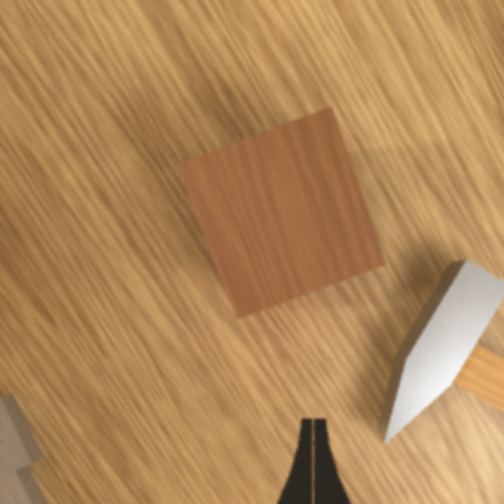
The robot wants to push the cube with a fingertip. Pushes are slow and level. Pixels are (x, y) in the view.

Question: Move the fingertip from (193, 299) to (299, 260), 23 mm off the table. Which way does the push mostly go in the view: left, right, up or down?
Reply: right

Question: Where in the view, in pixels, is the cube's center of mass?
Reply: (287, 226)

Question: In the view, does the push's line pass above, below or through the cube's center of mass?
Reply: Below it

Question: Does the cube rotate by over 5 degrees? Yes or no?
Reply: Yes
